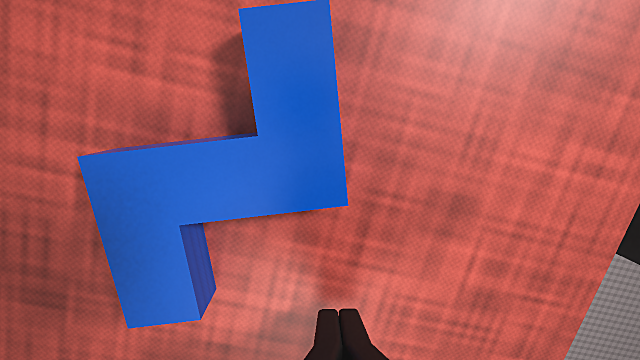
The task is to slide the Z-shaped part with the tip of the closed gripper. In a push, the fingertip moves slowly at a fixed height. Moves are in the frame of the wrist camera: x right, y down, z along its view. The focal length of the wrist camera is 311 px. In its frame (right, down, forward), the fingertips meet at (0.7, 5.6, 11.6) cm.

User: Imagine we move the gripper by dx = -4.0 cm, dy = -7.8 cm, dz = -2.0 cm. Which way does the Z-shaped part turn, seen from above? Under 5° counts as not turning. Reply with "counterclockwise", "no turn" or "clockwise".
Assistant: counterclockwise

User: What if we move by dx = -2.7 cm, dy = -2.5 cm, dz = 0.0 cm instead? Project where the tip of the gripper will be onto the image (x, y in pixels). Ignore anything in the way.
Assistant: (265, 262)

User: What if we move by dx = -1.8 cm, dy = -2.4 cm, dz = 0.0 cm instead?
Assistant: (291, 265)

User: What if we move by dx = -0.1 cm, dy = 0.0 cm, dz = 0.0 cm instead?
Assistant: (335, 328)

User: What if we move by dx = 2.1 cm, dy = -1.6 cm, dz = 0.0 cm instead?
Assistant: (394, 284)
